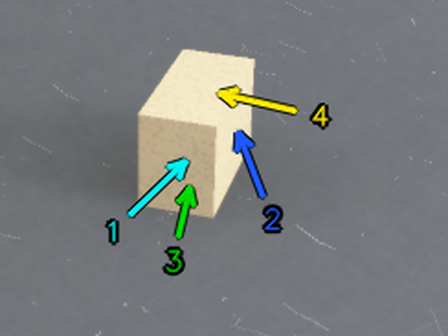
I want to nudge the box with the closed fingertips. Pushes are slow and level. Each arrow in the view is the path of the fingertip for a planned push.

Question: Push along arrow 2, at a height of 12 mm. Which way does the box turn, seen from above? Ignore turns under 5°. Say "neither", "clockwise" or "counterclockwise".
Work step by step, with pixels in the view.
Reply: The push goes from (262, 195) to (238, 133).
In the view, it goes mostly up.
The center of mass is at (197, 130). Projected to the push's height, it's at (197, 152).
The push's line passes right of the center of mass.
Pushing up, right of the center of mass, turns it counterclockwise.
Answer: counterclockwise
